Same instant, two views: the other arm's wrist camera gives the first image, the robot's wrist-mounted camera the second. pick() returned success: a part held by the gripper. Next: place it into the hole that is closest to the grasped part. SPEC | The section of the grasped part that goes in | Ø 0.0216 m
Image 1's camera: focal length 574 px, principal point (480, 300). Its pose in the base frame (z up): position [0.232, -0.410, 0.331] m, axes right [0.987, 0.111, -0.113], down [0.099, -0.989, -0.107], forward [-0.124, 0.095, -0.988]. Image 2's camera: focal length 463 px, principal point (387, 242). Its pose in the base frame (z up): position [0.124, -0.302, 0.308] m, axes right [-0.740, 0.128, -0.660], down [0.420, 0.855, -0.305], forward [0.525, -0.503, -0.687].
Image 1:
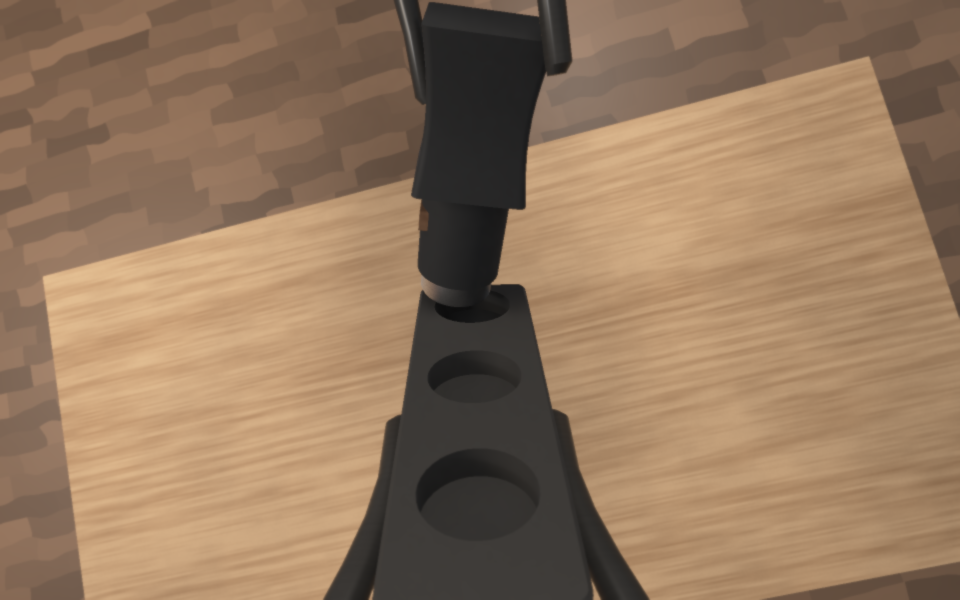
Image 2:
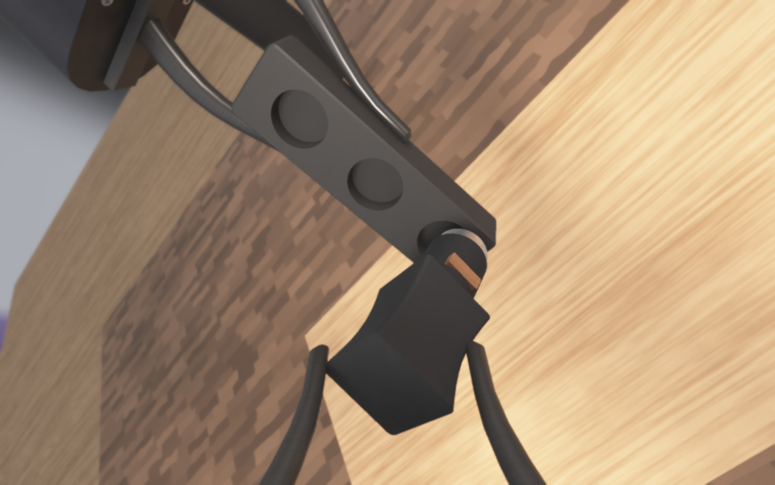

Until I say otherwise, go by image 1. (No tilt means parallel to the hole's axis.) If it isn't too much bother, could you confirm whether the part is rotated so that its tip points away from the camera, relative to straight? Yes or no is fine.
Yes
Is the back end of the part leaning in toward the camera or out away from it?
toward
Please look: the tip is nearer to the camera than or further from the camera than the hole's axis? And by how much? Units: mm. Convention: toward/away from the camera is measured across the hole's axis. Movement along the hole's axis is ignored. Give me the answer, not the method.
5.9 mm further
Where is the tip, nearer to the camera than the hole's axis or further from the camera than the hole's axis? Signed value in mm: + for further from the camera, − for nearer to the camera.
5.9
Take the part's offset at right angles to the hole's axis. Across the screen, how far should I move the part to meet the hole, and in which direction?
4.9 mm to the right
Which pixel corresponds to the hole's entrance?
(472, 304)
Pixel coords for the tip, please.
(455, 287)
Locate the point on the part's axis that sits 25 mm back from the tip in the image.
(464, 215)
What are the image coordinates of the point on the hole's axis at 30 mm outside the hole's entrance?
(469, 209)
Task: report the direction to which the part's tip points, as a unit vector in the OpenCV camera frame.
[-0.13, 0.81, 0.58]
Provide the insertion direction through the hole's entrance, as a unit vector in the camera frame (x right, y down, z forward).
[0.02, 0.90, 0.44]
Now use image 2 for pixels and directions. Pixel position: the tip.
(462, 250)
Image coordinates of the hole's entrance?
(444, 244)
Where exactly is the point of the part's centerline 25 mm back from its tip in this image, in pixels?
(442, 285)
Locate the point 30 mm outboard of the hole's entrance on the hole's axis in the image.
(435, 288)
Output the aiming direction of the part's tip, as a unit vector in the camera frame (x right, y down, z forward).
[0.41, -0.50, 0.76]
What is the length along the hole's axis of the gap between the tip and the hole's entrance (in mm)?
3.4
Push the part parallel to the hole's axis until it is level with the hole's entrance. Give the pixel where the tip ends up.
(462, 246)
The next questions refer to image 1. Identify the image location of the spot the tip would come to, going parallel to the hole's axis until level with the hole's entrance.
(455, 297)
